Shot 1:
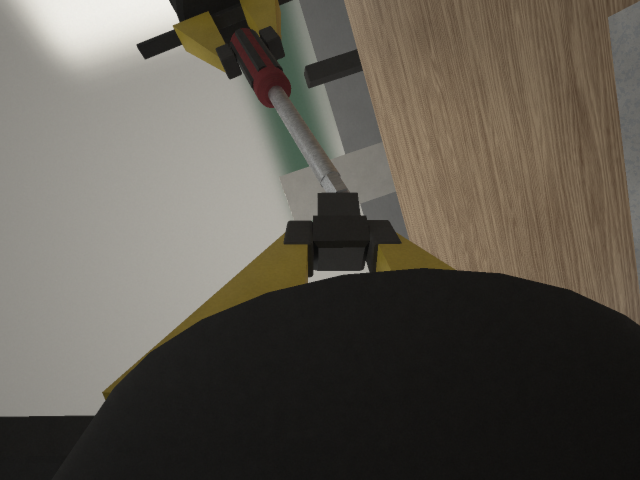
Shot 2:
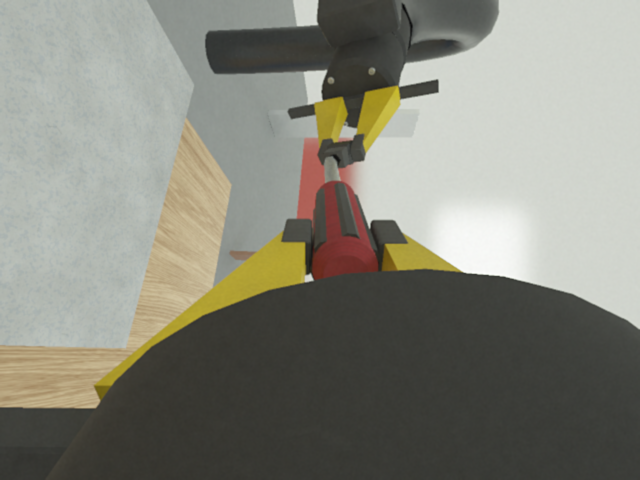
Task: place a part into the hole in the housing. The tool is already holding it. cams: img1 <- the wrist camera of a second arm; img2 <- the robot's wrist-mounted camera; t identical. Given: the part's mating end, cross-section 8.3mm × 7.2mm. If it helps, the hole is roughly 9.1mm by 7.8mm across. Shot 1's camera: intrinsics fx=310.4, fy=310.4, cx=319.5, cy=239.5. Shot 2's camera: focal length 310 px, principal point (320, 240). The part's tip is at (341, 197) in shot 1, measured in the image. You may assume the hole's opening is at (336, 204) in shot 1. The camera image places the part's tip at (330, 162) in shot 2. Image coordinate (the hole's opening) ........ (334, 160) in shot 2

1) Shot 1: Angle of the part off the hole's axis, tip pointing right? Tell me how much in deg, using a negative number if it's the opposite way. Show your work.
Tip at (341, 197)
50 mm back along its center line: (295, 124)
If it were straight, that would be at (335, 123)
The difference has a component of 39.6 px left
At about 2.18 px/mm, that's 39.6 / 2.18 = 18.2 mm
Its rear end leans asin(18.2 / 50) = 21° that way, so its tip points right
Answer: 21

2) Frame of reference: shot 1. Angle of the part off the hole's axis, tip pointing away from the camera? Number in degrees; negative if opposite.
4
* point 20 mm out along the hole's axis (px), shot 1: (334, 169)
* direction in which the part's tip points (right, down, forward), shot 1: [0.38, 0.74, -0.55]
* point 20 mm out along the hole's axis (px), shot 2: (324, 169)
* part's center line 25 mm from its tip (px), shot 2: (331, 170)
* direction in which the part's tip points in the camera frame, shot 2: [0.00, -0.43, 0.90]
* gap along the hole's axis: 3.5 mm
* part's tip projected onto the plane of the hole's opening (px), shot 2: (331, 160)
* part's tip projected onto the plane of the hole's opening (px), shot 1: (342, 204)
